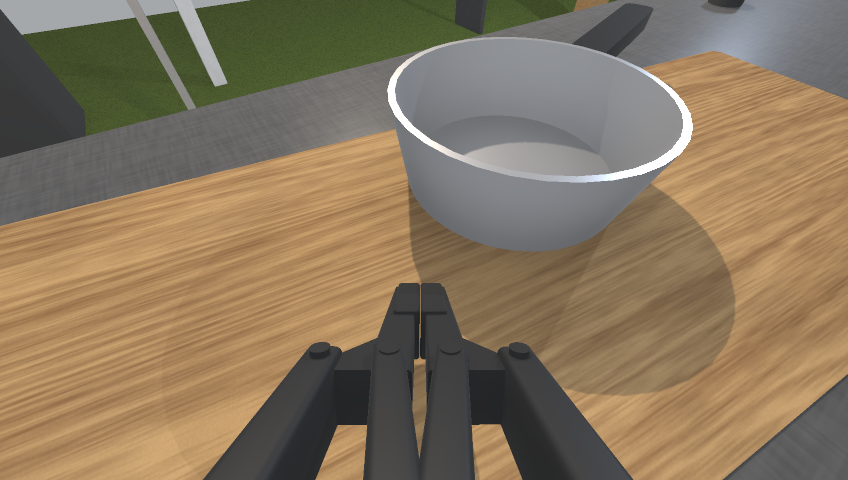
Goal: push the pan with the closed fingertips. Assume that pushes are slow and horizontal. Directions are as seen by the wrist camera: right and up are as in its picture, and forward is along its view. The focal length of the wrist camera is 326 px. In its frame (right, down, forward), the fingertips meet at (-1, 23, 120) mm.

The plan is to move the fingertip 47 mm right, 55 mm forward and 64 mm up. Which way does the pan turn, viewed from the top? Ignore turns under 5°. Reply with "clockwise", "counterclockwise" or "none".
none
